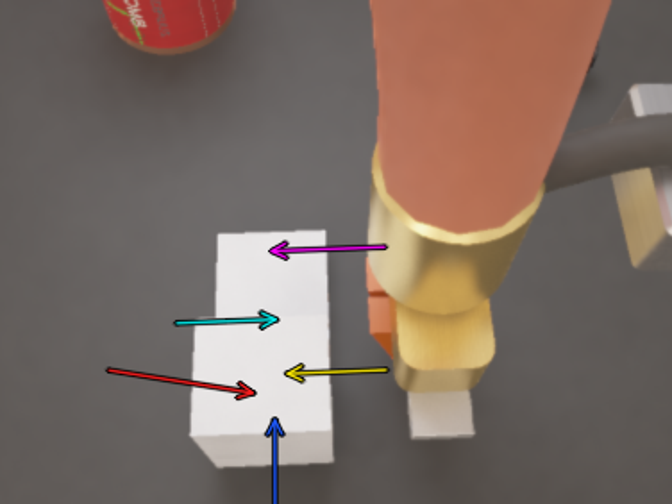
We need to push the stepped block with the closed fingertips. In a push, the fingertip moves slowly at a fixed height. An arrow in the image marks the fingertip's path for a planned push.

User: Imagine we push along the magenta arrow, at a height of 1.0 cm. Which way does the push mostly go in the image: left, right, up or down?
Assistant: left

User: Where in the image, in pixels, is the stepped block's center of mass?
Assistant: [270, 367]

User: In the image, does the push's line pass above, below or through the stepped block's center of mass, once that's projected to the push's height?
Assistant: Above it

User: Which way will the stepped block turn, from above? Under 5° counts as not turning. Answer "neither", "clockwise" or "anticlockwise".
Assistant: anticlockwise
